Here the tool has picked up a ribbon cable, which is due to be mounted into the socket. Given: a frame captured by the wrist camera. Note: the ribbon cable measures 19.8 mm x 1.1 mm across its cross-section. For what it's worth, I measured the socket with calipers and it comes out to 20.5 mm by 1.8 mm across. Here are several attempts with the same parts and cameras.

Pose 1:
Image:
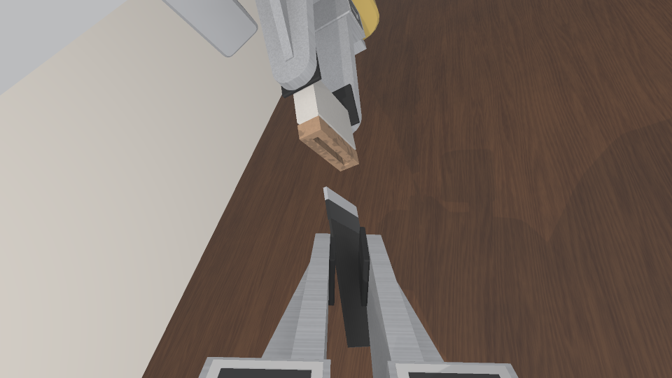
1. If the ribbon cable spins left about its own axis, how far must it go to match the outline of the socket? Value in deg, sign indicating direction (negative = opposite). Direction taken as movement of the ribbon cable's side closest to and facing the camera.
0
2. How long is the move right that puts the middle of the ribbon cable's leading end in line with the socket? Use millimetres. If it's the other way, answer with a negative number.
-0.3
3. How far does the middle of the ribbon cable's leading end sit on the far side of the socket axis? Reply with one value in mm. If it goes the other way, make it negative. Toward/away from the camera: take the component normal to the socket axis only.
4.1

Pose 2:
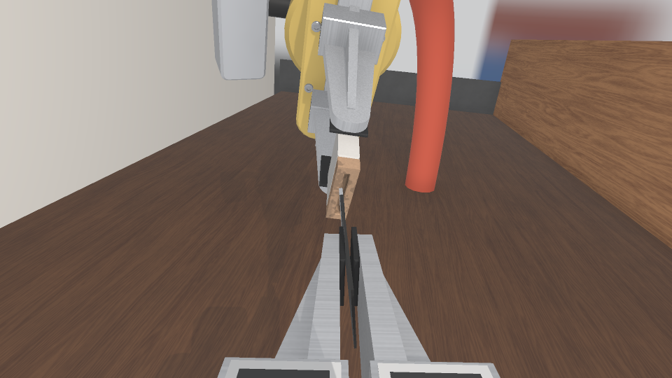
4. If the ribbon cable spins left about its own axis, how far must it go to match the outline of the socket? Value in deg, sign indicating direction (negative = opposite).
-13
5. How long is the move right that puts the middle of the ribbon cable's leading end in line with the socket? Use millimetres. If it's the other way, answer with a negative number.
-0.2
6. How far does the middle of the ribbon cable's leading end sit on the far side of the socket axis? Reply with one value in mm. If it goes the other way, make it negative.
0.1

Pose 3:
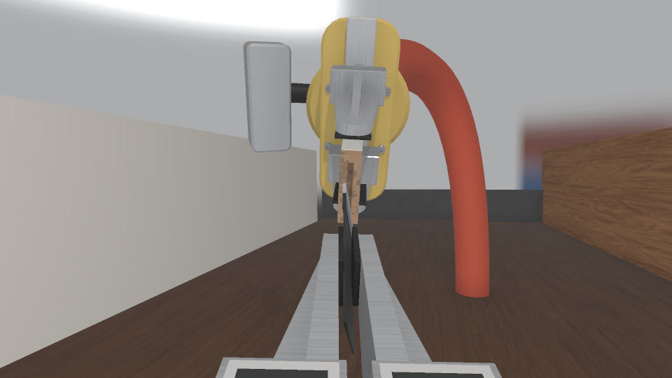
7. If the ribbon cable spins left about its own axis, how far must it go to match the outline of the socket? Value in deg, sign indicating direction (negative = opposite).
-9
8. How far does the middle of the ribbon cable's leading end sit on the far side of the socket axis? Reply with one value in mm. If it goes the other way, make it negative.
0.2

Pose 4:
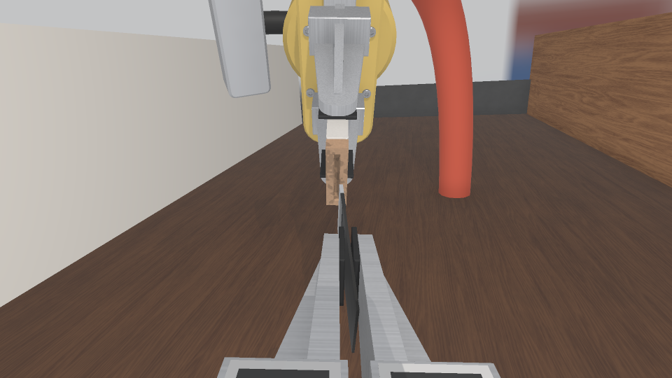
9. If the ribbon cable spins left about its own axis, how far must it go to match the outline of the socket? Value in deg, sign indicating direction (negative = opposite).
1
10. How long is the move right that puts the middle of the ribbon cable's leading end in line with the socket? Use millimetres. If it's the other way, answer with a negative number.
-1.3
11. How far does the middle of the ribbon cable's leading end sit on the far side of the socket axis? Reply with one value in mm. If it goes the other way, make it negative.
2.3

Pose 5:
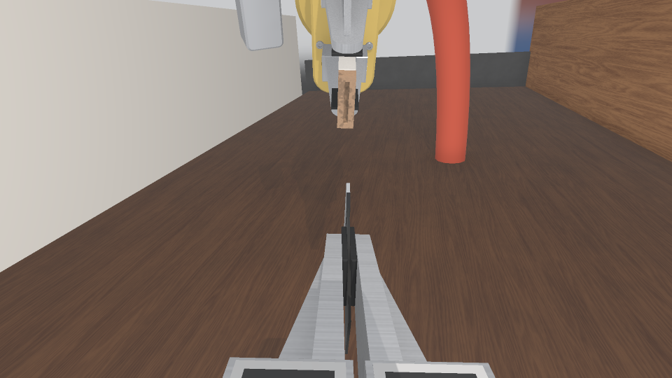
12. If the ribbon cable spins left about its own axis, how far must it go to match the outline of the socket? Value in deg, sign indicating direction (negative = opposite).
0
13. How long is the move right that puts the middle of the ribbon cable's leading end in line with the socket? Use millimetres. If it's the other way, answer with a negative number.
0.0
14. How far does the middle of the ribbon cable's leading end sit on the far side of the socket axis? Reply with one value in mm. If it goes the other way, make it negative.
0.0

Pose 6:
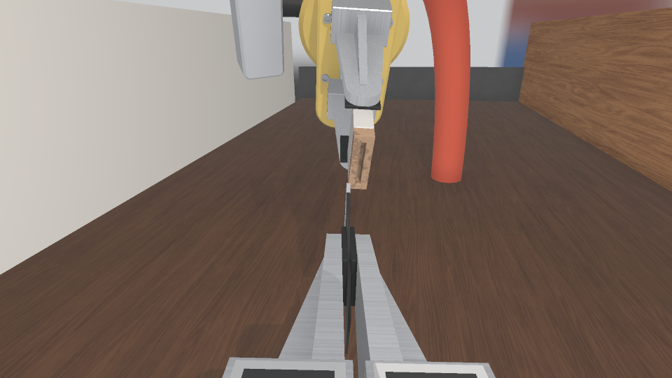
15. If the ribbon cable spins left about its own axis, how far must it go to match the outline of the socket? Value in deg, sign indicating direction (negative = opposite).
-2
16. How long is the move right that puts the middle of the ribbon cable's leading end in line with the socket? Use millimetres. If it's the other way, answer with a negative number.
5.1
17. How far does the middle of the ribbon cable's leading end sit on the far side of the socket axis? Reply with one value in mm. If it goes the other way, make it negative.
-3.6

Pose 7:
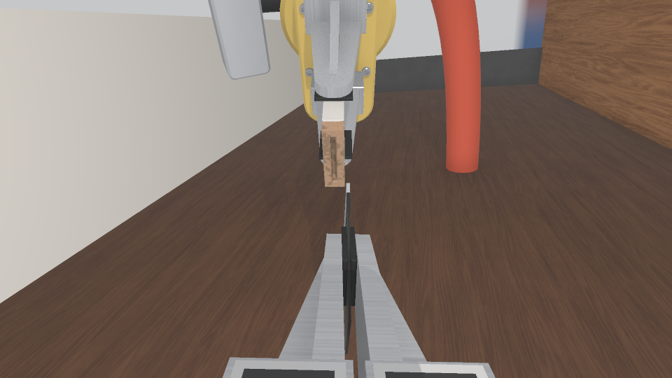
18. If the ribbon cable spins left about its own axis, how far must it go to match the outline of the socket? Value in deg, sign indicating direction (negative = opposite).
2
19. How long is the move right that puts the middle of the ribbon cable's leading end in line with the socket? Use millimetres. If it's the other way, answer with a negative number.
-4.5
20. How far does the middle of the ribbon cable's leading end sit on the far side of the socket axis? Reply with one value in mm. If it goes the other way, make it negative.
3.4

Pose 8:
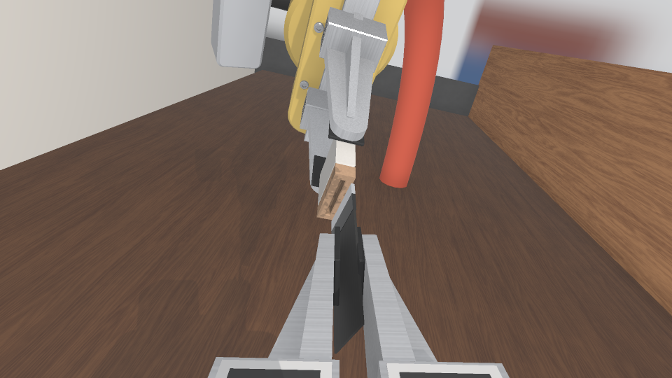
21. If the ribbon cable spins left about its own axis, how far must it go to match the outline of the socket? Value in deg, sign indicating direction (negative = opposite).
2
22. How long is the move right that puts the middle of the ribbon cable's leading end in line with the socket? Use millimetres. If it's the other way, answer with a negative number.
-2.6
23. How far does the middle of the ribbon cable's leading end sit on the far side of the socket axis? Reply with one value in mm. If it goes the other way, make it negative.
-12.0
